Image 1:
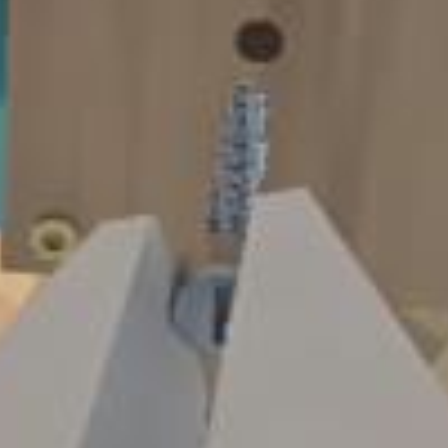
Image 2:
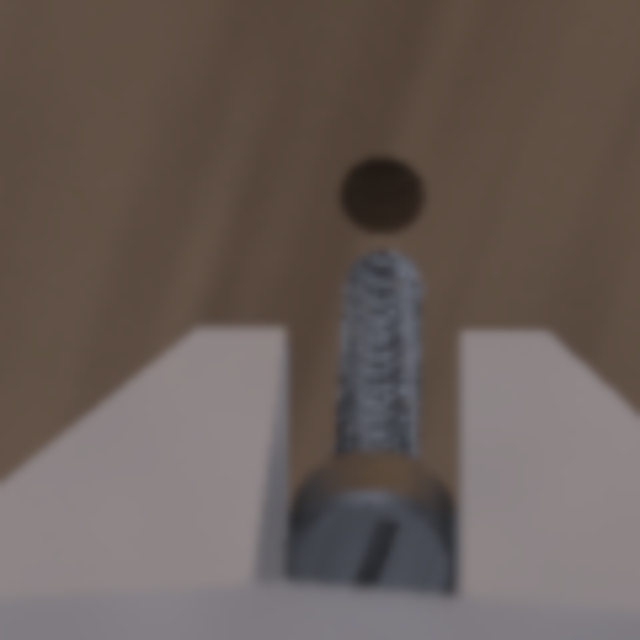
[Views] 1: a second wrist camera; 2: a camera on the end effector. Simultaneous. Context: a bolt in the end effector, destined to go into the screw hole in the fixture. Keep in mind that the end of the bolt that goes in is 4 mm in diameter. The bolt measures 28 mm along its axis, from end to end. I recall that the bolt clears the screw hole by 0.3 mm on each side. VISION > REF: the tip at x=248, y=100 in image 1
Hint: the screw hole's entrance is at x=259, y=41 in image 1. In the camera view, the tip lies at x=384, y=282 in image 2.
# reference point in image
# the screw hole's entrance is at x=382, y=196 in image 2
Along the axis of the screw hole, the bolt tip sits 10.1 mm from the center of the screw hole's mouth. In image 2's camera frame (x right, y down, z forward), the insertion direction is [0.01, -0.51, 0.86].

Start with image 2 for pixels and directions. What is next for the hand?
It's lined up and straight, so guide it straight in.
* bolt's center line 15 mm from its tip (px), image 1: x=235, y=204
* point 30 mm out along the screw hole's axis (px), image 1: x=233, y=243
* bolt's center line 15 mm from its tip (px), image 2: x=377, y=425
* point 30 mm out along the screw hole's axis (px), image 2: x=369, y=476
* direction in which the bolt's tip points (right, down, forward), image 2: [0.01, -0.51, 0.86]
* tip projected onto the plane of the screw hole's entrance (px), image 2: x=387, y=197
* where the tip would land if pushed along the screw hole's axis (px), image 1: x=256, y=41
